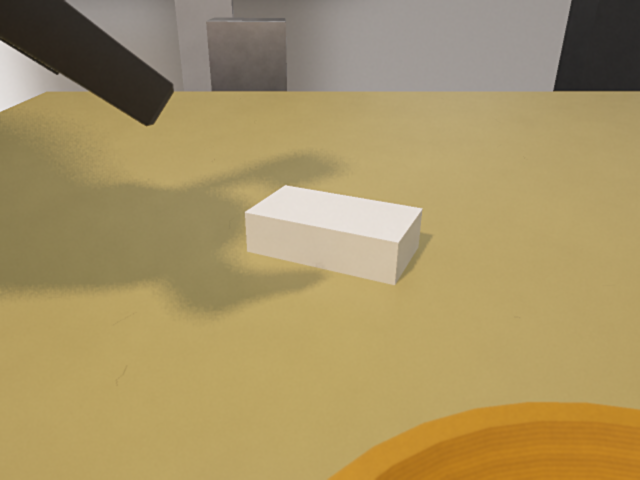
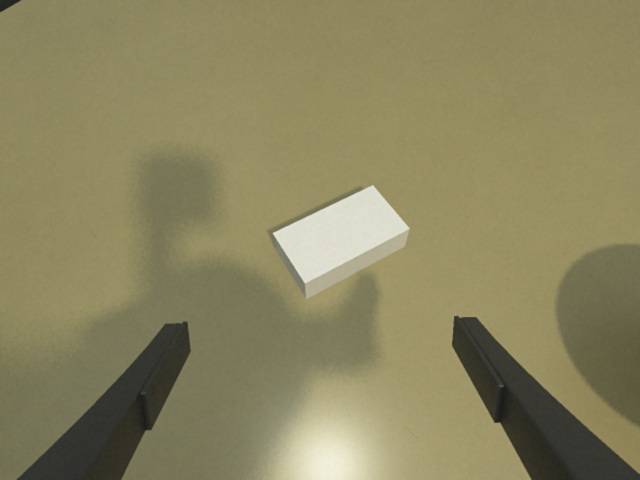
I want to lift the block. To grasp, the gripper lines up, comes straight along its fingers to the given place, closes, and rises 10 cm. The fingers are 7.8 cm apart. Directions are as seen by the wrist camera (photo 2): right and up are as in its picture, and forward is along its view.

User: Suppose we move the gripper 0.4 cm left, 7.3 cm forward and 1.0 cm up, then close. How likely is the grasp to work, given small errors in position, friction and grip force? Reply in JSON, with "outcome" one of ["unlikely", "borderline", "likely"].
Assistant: {"outcome": "unlikely"}

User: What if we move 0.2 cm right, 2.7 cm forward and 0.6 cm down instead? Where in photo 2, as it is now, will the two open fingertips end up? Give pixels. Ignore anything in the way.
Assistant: [217, 338] and [437, 333]

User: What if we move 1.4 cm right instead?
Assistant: [237, 336] and [501, 330]
